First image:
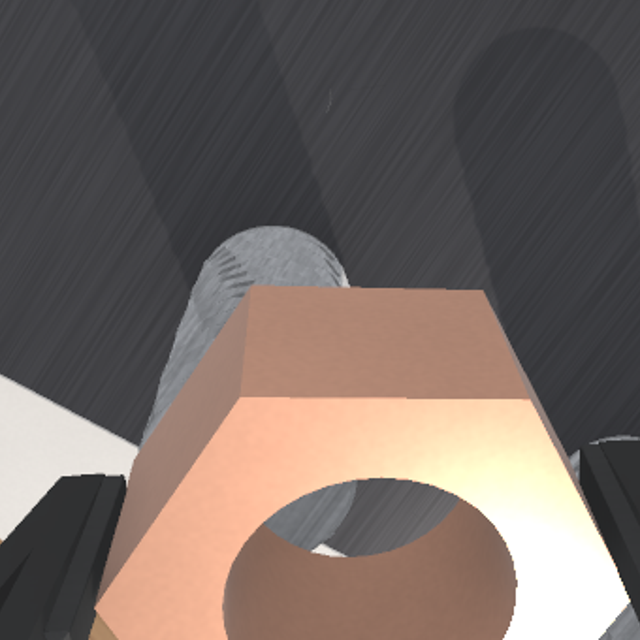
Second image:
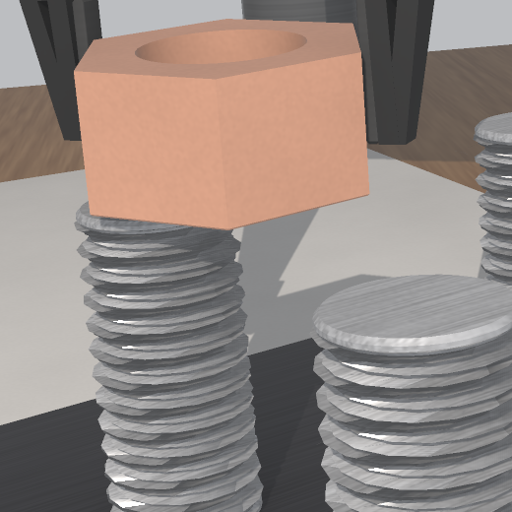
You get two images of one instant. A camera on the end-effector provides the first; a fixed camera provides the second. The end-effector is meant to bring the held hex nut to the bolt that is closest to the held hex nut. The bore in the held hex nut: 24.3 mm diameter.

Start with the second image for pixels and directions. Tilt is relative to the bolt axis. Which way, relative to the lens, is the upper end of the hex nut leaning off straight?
Toward the lens

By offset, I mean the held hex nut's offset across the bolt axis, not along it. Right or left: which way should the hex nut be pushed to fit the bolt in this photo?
It should be pushed to the left.

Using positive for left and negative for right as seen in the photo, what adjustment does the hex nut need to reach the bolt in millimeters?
+11 mm

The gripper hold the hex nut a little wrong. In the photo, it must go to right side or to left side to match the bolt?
Left side

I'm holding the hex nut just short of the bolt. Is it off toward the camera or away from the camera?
It's off toward the camera.

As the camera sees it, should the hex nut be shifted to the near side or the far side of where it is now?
the far side
